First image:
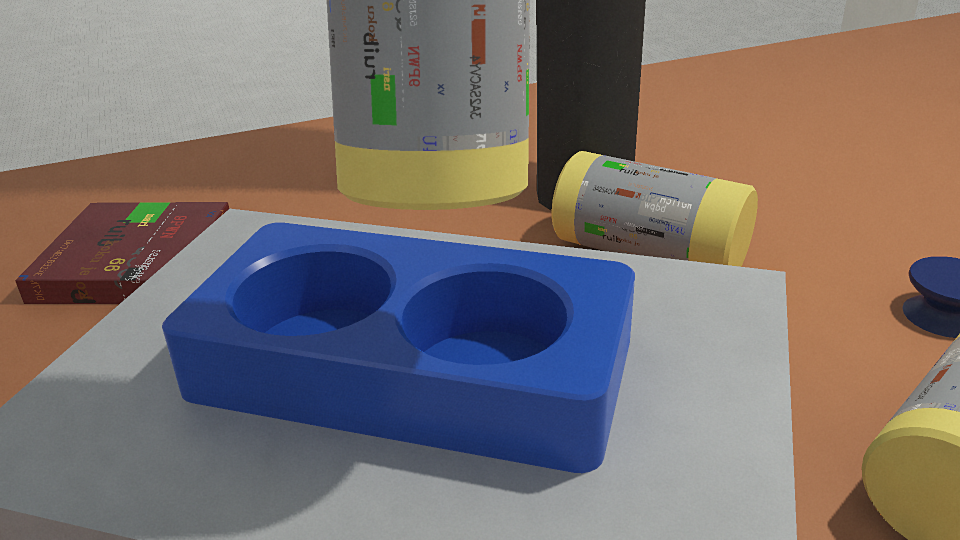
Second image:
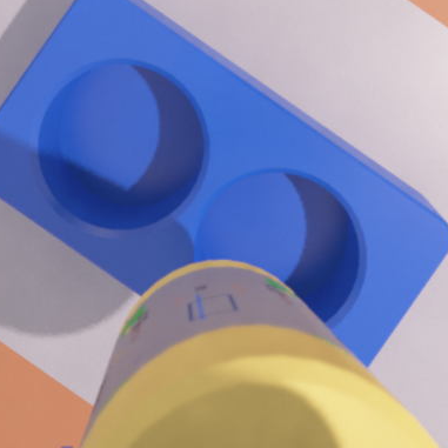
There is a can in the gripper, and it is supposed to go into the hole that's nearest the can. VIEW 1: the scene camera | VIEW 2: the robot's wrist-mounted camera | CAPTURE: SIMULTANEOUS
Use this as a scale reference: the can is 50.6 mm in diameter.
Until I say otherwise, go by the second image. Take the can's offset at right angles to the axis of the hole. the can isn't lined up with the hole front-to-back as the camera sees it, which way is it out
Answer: back, away from the camera

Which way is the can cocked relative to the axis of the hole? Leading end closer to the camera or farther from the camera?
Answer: Farther

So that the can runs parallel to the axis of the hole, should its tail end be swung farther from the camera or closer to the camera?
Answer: Farther

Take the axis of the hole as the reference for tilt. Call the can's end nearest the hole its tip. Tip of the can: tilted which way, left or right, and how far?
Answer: 6° to the left

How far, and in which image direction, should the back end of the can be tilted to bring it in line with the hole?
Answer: 6° to the left
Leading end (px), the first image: [433, 191]
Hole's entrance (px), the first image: [484, 309]
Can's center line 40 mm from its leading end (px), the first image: [429, 36]
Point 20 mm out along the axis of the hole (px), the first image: [482, 254]
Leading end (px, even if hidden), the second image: [217, 370]
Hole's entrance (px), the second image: [276, 258]
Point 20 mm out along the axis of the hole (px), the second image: [279, 284]
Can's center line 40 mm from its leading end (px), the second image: [230, 430]
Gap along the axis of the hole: 48.1 mm
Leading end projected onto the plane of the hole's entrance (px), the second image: [224, 287]
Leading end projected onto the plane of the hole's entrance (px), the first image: [443, 336]

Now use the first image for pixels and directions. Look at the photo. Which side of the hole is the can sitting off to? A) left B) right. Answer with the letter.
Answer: A
